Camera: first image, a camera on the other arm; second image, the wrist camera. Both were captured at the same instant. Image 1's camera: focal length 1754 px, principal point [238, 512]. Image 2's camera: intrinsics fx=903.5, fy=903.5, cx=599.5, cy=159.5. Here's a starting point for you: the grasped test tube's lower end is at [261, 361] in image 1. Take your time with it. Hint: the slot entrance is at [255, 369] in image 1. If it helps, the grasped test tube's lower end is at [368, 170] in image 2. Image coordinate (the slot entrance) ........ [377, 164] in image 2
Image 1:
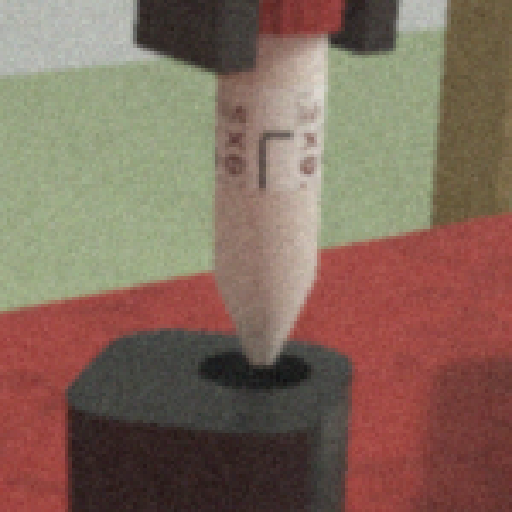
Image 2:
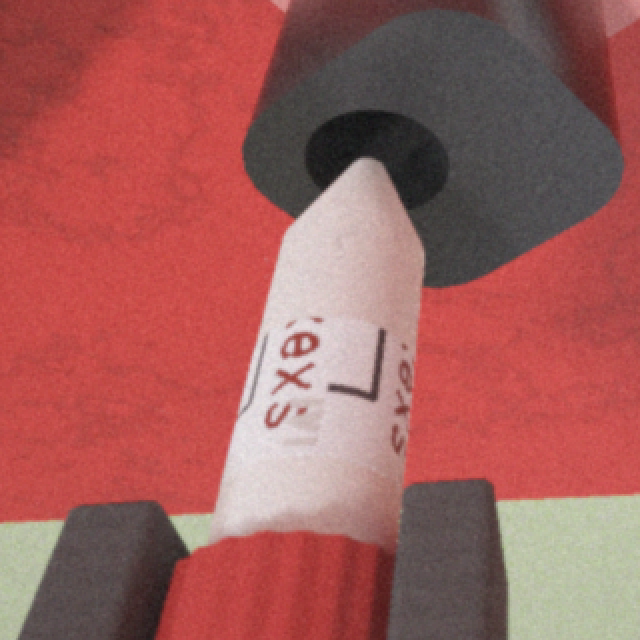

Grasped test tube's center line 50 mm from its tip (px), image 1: [271, 61]
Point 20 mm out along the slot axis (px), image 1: [258, 255]
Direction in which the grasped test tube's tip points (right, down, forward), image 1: [-0.03, 0.91, 0.42]
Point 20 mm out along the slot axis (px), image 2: [360, 275]
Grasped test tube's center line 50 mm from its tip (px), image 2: [308, 523]
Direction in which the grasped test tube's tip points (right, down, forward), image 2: [-0.07, -0.67, 0.74]
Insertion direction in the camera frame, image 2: [-0.07, -0.67, 0.74]
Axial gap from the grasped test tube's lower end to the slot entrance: 1.3 mm
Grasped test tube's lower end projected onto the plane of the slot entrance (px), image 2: [369, 163]
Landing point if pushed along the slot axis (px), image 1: [260, 368]
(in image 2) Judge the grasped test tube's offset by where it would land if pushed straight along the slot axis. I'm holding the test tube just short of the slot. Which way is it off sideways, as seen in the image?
Left.
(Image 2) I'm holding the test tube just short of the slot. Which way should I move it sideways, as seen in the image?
Right.
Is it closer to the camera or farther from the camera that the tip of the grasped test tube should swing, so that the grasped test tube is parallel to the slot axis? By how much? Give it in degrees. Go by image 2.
0.0°
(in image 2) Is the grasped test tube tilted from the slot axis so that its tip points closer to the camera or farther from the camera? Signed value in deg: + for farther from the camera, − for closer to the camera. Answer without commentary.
0.0
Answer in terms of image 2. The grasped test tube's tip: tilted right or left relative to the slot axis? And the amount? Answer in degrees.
0.0°
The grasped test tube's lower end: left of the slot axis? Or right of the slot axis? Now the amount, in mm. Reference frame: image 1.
Right, 1.0 mm
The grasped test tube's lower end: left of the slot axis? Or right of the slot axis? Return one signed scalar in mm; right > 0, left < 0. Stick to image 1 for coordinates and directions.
1.0
